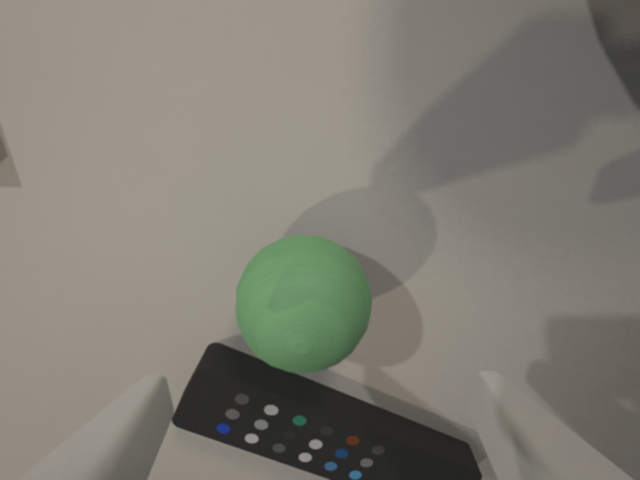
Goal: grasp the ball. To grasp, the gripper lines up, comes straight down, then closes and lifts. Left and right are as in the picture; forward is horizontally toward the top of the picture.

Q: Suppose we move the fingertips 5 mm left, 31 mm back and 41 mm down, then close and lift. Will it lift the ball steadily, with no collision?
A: No.

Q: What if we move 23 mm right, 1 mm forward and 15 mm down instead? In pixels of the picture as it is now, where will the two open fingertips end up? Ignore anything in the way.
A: (265, 349) and (527, 346)

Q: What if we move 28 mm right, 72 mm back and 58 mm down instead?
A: (297, 405) and (456, 403)

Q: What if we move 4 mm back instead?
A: (172, 404) and (468, 401)
